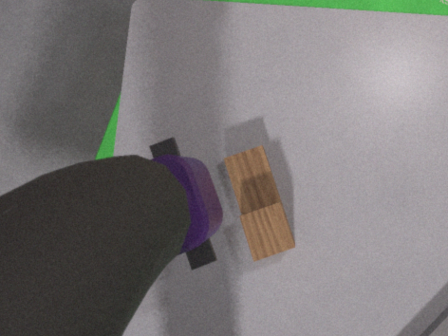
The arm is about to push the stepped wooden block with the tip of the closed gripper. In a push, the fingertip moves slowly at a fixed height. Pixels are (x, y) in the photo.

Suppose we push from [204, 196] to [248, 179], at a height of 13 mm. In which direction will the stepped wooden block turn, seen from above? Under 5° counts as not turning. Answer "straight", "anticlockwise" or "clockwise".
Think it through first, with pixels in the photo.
In the photo, it goes mostly right.
The center of mass is at [261, 209].
The push's line passes above the center of mass.
Pushing right, above the center of mass, turns it clockwise.
Answer: clockwise
